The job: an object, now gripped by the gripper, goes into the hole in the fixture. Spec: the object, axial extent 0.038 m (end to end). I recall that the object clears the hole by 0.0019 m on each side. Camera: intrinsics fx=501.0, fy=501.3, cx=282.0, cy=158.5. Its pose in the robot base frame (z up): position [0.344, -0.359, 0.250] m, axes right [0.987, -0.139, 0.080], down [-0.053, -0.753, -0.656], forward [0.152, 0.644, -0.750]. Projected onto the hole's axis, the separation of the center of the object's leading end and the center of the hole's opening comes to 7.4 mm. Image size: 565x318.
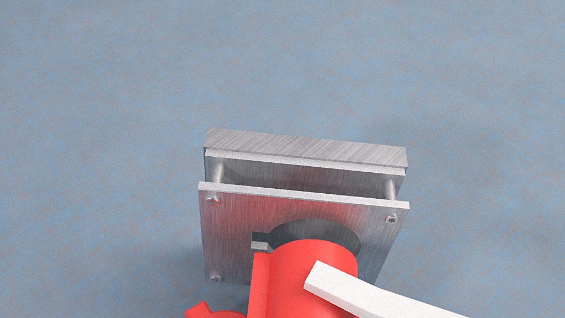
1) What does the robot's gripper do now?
It's lined up and straight, so slide it straight in.
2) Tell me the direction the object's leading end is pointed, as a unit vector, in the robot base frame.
[0.20, 0.98, 0.00]
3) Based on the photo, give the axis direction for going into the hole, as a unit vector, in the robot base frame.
[0.20, 0.98, 0.00]
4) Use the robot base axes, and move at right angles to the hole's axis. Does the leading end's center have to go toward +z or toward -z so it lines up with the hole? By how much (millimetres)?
0.0 mm
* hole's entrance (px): (312, 246)
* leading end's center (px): (312, 261)
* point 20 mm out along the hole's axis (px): (311, 290)
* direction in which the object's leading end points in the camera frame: [0.06, -0.75, 0.66]
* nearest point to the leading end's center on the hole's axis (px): (312, 261)
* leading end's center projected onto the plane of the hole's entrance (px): (312, 246)
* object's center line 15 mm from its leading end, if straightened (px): (311, 295)
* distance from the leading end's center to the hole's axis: 0.0 mm
